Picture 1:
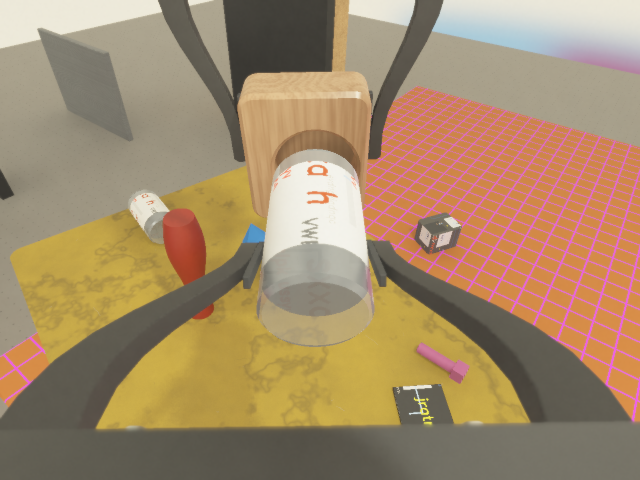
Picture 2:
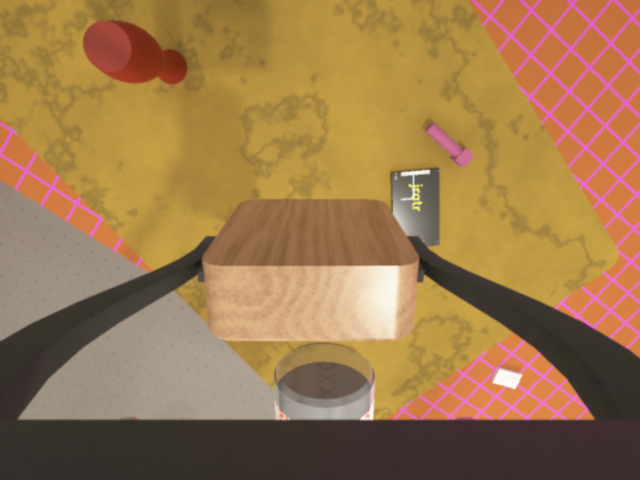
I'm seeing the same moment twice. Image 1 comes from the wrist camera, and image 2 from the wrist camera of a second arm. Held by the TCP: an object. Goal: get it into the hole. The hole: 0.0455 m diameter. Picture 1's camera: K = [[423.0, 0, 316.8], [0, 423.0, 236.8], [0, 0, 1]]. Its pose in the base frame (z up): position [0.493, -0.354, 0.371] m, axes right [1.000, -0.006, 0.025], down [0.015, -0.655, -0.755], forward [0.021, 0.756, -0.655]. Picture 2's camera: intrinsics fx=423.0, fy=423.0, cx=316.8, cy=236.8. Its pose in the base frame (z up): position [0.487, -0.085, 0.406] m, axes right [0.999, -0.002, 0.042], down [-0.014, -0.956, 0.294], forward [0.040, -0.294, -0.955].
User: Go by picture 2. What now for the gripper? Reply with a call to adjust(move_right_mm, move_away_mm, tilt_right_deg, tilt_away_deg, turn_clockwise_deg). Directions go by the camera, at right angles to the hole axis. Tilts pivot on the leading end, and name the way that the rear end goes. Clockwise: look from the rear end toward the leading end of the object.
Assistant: adjust(-0.4, 13.0, 0, 0, 0)
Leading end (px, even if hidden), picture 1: x=315, y=184
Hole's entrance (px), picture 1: x=315, y=170
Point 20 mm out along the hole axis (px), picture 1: x=315, y=192
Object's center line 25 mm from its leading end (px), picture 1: x=315, y=218
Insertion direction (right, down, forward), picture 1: [-0.01, -0.68, 0.73]
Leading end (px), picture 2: x=324, y=368
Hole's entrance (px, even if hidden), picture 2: x=324, y=284
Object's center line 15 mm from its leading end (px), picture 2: x=324, y=398
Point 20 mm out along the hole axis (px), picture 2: x=323, y=327
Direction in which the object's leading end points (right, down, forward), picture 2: [0.00, -0.94, -0.33]
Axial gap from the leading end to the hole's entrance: 31.1 mm
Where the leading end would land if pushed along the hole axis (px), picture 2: x=324, y=299
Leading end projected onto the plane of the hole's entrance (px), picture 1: x=315, y=149
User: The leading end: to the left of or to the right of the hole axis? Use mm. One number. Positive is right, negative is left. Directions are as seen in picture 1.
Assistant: -0.1
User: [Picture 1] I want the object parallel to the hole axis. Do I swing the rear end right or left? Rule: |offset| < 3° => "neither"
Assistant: neither
